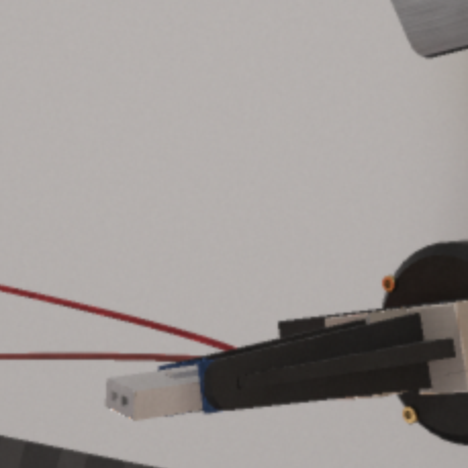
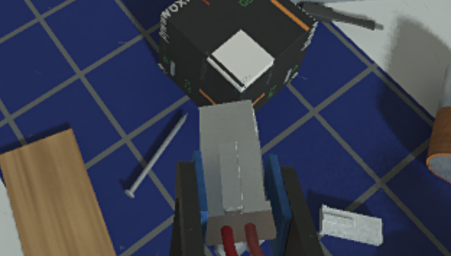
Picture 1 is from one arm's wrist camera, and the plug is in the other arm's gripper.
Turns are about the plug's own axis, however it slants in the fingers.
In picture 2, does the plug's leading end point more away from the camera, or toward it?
away
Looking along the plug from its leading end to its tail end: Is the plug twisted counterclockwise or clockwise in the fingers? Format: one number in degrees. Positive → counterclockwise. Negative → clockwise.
-17
